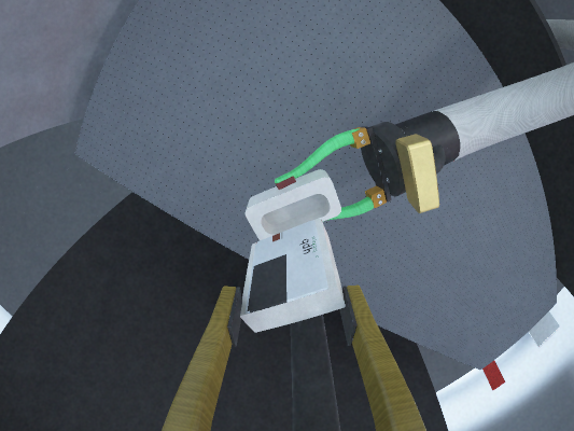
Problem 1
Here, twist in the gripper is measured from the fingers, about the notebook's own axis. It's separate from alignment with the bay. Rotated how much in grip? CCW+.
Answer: +24°
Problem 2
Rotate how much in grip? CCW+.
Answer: -24°
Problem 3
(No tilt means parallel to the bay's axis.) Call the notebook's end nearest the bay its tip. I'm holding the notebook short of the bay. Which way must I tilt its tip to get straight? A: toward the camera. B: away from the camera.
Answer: B
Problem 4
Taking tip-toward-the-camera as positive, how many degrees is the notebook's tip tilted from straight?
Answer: 2 degrees
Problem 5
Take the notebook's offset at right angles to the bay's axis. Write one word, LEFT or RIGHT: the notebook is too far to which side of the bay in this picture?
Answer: LEFT
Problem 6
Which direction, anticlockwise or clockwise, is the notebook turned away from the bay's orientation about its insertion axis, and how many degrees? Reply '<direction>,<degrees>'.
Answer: anticlockwise,2
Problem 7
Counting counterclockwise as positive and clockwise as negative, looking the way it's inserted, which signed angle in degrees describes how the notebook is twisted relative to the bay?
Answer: 2°
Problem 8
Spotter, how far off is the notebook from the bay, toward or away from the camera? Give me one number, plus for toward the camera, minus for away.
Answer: -11.0 mm
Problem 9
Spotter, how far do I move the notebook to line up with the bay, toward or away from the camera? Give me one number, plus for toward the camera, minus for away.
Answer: +11.0 mm
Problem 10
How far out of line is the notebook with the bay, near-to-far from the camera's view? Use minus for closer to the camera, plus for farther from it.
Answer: +11.0 mm
